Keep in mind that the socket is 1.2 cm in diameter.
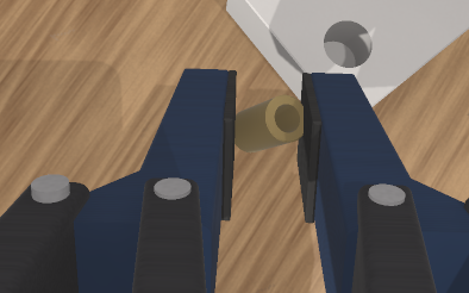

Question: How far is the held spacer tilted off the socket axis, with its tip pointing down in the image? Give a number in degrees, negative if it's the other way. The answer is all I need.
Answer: 0

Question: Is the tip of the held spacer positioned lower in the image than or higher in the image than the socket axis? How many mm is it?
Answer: 23.8 mm lower

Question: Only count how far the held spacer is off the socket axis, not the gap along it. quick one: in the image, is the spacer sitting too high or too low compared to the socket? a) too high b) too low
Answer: b
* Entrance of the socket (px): (347, 44)
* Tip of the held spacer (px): (249, 131)
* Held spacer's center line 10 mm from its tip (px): (272, 123)
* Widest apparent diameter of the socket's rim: 49 px
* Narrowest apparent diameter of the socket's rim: 46 px
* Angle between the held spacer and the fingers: 42°
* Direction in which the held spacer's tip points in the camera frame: [-0.45, 0.19, 0.87]
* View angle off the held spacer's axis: 28°
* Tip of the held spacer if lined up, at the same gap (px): (360, 27)
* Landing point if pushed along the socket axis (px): (245, 139)
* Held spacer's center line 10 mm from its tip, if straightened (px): (254, 122)
